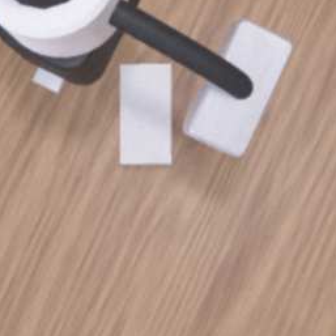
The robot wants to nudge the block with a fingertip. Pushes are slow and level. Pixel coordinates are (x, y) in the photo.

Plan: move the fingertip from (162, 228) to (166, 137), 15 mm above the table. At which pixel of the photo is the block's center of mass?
(146, 115)

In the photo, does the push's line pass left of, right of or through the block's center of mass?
Right of it

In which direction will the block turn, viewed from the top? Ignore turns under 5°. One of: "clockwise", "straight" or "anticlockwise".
anticlockwise
